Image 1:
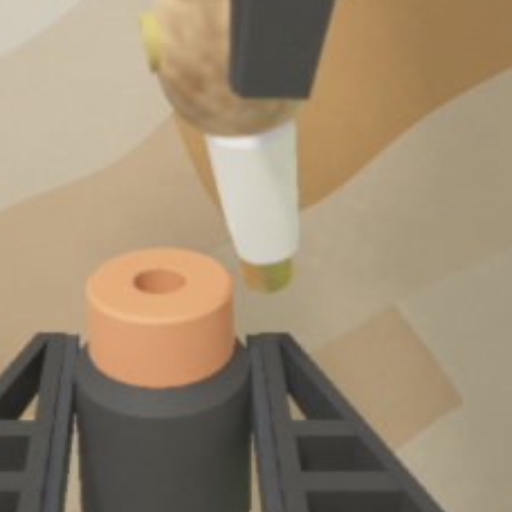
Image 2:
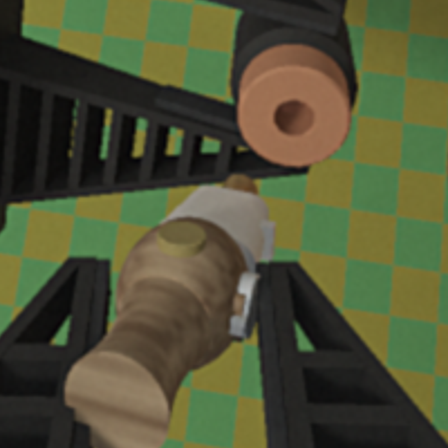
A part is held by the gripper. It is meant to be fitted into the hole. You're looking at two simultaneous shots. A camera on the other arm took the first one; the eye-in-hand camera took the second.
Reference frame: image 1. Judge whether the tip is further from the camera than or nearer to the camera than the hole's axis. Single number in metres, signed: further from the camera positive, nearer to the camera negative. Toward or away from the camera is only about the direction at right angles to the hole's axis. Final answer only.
-0.0046
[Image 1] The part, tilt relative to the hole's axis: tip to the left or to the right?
right
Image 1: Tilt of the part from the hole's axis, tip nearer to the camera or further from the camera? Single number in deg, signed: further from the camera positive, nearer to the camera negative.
14
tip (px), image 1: [267, 275]
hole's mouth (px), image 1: [159, 280]
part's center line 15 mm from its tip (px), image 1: [246, 135]
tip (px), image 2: [241, 191]
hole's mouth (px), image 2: [294, 118]
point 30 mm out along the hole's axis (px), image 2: [299, 288]
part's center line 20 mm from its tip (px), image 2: [194, 271]
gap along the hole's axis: 0.0028 m
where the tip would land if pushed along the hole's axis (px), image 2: [242, 178]
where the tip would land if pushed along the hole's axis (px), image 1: [268, 304]
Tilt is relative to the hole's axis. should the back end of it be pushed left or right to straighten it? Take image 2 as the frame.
right
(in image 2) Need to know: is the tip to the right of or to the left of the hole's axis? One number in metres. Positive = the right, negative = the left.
-0.0065
